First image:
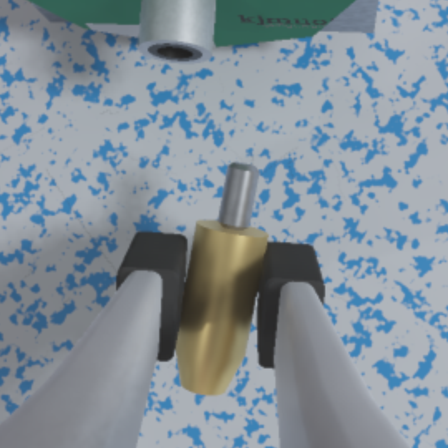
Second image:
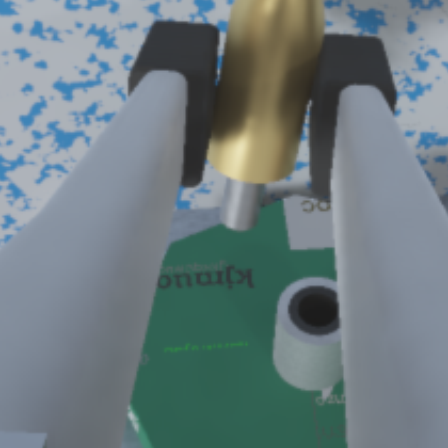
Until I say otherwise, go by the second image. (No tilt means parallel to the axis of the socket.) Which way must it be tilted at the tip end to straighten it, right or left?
right
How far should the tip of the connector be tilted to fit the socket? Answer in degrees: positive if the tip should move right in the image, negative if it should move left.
+6°
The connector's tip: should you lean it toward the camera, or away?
away
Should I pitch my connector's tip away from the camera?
Yes.
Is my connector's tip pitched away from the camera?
No.
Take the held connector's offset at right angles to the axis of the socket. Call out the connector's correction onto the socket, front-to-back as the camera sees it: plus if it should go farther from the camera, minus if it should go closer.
-0.7 mm
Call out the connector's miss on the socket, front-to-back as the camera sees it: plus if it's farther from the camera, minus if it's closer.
+0.7 mm
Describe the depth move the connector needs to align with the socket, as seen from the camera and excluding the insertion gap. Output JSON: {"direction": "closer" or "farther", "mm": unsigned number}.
{"direction": "closer", "mm": 0.7}
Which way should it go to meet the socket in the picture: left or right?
Right
